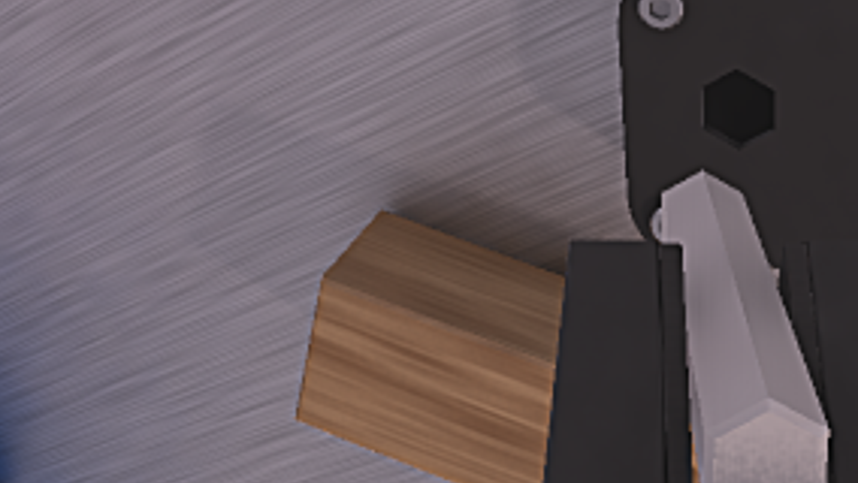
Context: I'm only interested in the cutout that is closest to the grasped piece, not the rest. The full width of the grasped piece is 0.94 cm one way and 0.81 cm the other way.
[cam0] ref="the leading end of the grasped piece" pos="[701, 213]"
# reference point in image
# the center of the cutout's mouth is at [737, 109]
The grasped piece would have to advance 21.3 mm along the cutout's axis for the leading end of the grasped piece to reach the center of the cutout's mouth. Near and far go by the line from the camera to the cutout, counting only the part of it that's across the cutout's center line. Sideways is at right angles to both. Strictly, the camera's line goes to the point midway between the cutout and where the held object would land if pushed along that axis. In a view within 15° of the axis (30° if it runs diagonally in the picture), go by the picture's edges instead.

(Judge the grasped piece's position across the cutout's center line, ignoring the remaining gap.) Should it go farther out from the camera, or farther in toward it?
Farther in toward the camera, 3.3 mm.
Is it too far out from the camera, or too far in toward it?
Too far out from the camera, 3.3 mm.
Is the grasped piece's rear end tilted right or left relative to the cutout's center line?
Right
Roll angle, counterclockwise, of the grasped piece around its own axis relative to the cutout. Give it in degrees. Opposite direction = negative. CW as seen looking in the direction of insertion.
-2
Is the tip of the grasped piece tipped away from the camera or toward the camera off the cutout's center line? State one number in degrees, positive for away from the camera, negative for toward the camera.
+14
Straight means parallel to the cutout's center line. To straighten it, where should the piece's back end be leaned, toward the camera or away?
It should be leaned away from the camera.
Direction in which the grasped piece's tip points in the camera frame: [0.00, -0.25, 0.97]
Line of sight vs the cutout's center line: 23°
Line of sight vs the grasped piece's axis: 16°
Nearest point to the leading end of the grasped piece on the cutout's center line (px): [703, 183]
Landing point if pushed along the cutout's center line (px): [735, 137]
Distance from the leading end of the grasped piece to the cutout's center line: 3.4 mm
